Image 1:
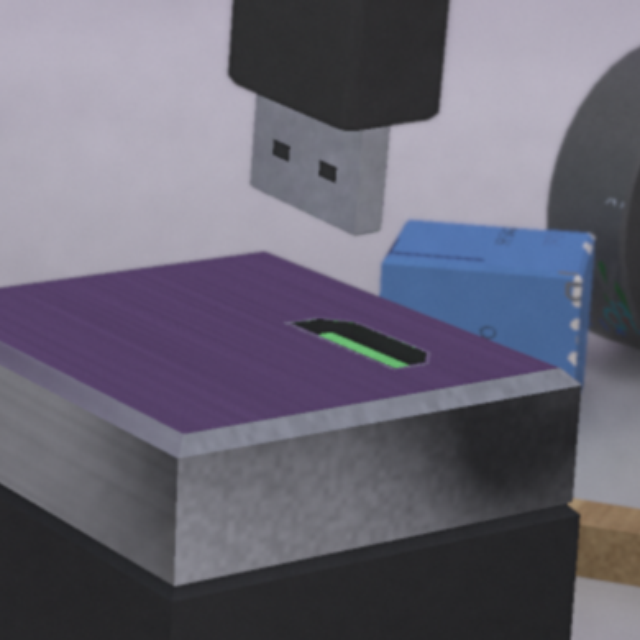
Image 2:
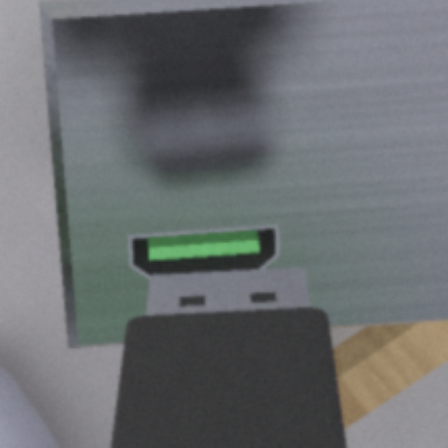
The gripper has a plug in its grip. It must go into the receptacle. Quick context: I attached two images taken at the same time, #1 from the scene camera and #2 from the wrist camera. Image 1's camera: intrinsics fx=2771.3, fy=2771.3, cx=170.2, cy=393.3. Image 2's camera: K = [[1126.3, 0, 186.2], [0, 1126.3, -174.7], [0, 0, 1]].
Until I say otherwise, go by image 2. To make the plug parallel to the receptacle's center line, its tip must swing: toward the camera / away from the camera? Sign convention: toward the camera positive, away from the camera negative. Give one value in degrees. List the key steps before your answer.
Tip at (229, 291)
10 mm back along its center line: (230, 367)
If it were straight, that would be at (239, 368)
The difference has a component of 2.3 px toward the camera
At about 10.46 px/mm, that's 2.3 / 10.46 = 0.2 mm
Its rear end leans asin(0.2 / 10) = 1° that way, so its tip points away from the camera
=> 1

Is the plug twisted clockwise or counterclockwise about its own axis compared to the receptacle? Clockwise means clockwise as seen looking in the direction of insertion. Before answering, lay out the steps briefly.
Across its tip, its midline runs from (152, 295) to (306, 287)
Matched to the receptacle, that would run from (152, 293) to (306, 289)
So it's rolled about 2° counterclockwise
=> counterclockwise

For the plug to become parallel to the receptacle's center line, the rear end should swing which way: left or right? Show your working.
Tip at (229, 291)
10 mm back along its center line: (230, 367)
If it were straight, that would be at (239, 368)
The difference has a component of 9.4 px left
At about 12.18 px/mm, that's 9.4 / 12.18 = 0.8 mm
Its rear end leans asin(0.8 / 10) = 5° that way, so its tip points right
=> right

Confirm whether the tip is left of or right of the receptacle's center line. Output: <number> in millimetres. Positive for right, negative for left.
1.9

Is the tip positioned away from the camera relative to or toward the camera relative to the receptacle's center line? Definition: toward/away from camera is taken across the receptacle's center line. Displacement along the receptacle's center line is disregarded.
toward

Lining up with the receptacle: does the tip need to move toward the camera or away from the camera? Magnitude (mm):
away, 3.6 mm
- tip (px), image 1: (322, 208)
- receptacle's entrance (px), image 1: (365, 341)
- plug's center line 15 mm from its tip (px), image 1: (337, 26)
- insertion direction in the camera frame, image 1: [-0.03, 0.95, 0.30]
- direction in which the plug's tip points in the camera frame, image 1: [-0.06, 0.93, 0.37]
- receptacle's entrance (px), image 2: (204, 254)
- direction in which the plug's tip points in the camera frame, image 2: [0.03, -0.22, 0.98]
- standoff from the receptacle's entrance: 11.3 mm
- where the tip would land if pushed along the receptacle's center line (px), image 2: (219, 220)
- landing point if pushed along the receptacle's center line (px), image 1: (316, 342)

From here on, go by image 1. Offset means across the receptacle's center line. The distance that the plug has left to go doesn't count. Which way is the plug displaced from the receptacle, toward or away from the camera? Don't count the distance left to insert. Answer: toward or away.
toward

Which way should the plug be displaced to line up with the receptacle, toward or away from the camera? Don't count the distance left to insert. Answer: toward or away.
away
